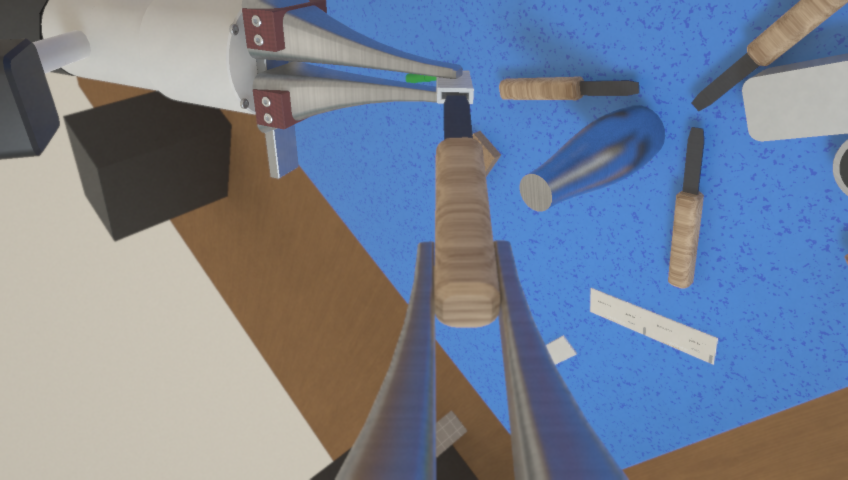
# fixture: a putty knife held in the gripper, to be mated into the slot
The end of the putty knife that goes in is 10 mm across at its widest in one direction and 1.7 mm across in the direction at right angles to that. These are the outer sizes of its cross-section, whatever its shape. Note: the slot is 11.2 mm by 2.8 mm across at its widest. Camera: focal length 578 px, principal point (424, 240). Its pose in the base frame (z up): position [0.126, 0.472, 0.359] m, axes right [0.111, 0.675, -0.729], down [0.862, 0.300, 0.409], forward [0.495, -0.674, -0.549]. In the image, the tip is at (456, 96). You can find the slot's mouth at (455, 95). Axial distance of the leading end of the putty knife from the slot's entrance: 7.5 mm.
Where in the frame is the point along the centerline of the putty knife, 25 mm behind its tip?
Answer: (457, 126)
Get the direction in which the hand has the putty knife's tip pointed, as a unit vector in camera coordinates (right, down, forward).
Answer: [0.02, -0.63, 0.78]
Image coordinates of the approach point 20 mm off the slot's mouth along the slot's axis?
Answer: (457, 110)
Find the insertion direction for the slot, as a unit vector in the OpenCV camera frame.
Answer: [0.01, -0.50, 0.87]
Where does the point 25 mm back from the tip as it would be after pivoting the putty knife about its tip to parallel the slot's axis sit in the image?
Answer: (458, 116)
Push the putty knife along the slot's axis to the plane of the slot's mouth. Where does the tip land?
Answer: (455, 91)
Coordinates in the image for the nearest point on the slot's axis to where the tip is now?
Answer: (456, 101)
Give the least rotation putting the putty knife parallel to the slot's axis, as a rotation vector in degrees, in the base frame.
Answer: [-2, -6, 6]
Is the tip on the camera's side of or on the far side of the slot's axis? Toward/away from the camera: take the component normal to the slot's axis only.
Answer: camera's side
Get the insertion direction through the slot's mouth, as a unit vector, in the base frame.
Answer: [0.00, -0.73, -0.69]
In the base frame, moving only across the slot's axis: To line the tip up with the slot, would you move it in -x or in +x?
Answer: +x
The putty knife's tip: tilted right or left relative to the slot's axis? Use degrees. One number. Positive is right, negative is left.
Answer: 2
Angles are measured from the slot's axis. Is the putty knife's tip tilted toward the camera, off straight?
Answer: Yes.
